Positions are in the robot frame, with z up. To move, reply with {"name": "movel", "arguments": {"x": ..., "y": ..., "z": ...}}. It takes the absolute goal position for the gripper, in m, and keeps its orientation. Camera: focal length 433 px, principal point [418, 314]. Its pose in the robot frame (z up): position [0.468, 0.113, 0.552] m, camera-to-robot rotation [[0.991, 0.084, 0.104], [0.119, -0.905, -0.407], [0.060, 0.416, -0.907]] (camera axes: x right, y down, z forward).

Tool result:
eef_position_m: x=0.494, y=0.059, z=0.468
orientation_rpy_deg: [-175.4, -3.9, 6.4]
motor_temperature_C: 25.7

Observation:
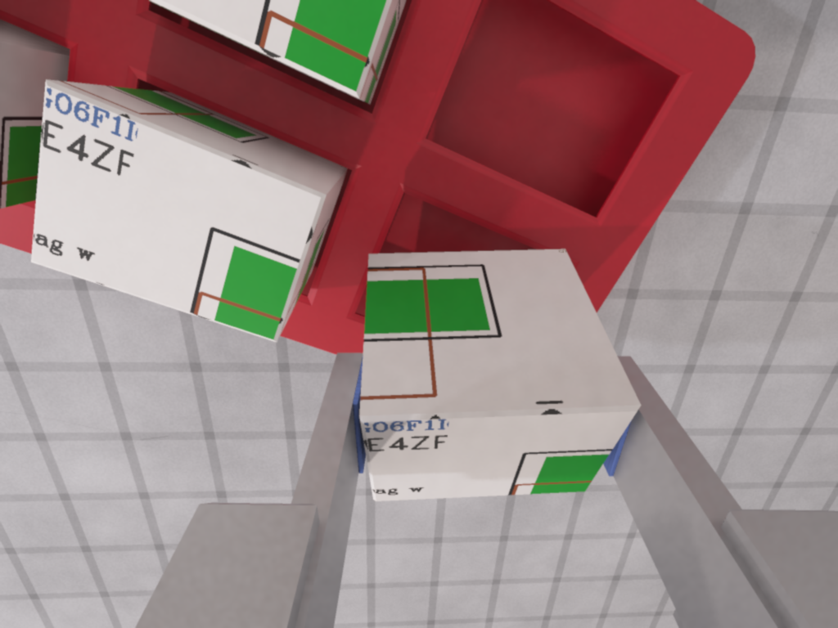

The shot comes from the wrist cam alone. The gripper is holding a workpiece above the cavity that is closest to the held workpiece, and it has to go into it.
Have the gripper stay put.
{"name": "movel", "arguments": {"x": 0.494, "y": 0.059, "z": 0.468}}
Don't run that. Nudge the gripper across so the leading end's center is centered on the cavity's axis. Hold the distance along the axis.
{"name": "movel", "arguments": {"x": 0.495, "y": 0.059, "z": 0.468}}
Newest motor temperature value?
25.7 C
